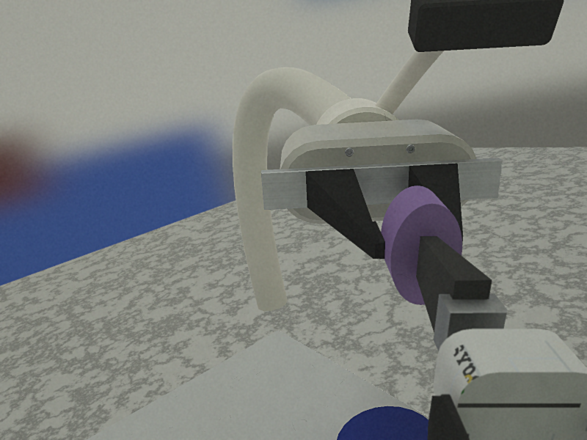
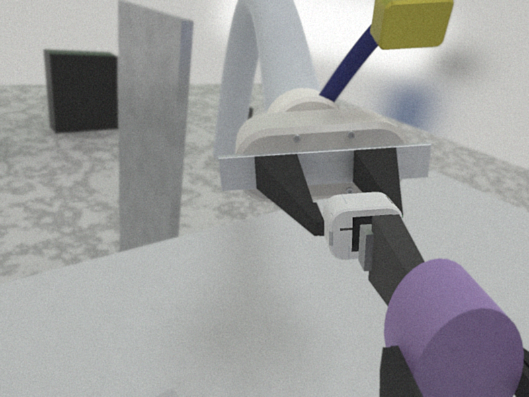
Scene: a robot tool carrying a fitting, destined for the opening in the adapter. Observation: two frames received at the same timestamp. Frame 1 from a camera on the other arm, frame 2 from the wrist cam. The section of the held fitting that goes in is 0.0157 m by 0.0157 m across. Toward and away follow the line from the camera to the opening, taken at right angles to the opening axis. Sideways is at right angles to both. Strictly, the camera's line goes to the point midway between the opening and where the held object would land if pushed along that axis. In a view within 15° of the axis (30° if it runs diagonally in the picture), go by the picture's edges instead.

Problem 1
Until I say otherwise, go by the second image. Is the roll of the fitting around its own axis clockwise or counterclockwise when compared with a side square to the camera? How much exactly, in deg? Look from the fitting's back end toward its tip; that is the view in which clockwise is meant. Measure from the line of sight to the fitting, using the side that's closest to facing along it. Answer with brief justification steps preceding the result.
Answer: Across its tip, its midline runs from [359, 241] to [397, 239]
Square to the camera, that would run from [361, 250] to [395, 231]
So it's rolled about 31° clockwise
Answer: clockwise, 31°
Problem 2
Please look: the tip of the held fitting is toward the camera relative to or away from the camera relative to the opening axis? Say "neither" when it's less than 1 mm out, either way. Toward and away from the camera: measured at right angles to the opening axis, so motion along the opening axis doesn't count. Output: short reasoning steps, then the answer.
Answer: The second image: tip at [378, 240], opening at [371, 233]
The first image: tip at [474, 336], opening at [487, 366]
Let g be the gap along the axis, d the offset away from the second image's camera, and s the offset to the right in the second image
s ≈ 0.8 mm
In the second image it looks 3.7 mm out along the axis: 0.53 g + 0.85 d = 3.7
In the first image it looks 8.0 mm out along the axis: 0.7 g - 0.32 d + 0.63 s = 8.0
Solving: g = 9.9 mm, d = -1.8 mm
Answer: toward
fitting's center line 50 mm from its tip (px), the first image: [424, 254]
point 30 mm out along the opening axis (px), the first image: [449, 301]
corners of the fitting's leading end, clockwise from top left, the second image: [360, 224], [398, 222], [395, 255], [358, 258]
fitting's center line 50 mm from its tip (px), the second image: [432, 326]
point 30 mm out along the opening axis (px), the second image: [396, 273]
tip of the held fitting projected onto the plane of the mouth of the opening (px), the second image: [371, 229]
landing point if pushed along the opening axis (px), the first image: [489, 360]
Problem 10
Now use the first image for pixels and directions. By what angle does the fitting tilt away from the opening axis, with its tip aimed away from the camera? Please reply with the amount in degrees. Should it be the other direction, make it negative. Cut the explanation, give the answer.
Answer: 0
